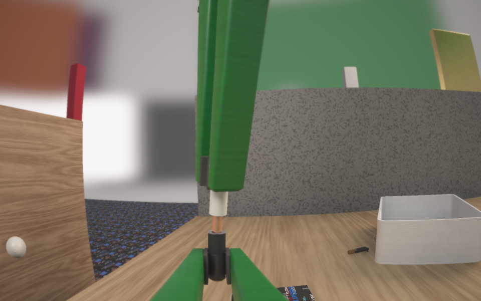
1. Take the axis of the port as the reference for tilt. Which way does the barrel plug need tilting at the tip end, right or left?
Right

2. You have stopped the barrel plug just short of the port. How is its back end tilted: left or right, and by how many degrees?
Right, 3°
